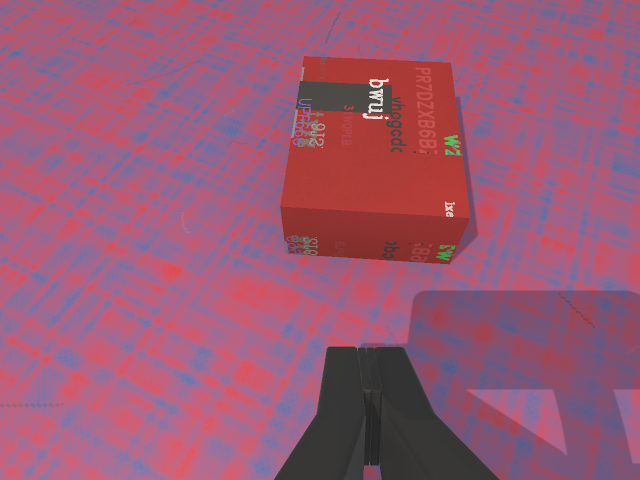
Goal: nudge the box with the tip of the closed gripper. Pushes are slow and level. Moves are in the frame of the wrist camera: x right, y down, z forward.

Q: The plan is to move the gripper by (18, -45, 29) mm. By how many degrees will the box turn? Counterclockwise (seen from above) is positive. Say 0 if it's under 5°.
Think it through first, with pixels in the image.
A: The push goes from (364, 381) to (412, 206).
In the image, it goes mostly up.
The center of mass is at (372, 153). Projected to the push's height, it's at (373, 143).
The push's line passes right of the center of mass.
Pushing up, right of the center of mass, turns it counterclockwise.
Answer: 8

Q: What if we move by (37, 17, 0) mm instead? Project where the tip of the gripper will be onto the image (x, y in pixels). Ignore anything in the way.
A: (515, 450)

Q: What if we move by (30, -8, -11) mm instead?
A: (505, 358)

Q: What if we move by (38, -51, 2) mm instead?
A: (518, 172)

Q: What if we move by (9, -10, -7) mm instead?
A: (409, 346)

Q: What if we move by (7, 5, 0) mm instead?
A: (393, 401)
